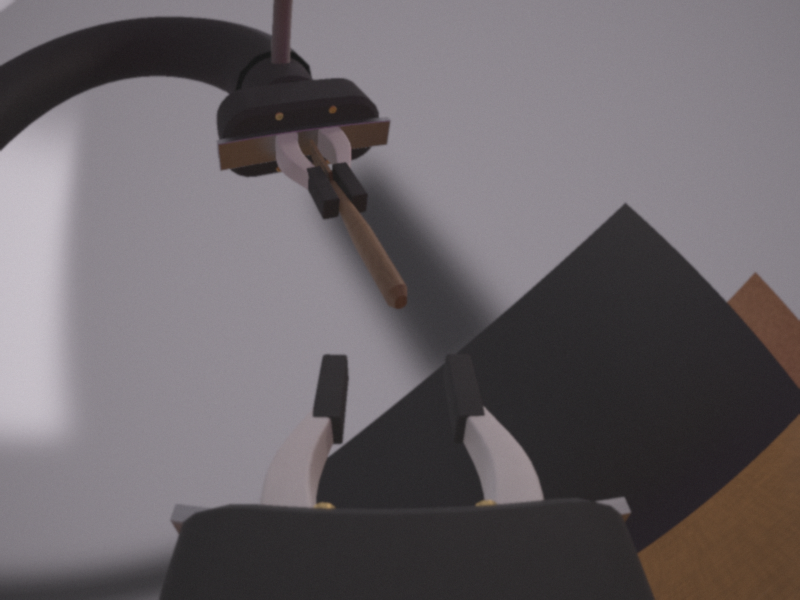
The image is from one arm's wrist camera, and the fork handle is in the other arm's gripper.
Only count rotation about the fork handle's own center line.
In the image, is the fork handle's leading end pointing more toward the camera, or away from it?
toward
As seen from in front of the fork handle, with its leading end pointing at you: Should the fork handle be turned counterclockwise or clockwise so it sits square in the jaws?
clockwise
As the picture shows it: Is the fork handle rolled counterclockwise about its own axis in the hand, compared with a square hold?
yes
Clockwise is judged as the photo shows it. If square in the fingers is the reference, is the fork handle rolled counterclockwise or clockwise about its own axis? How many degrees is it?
counterclockwise, 9 deg
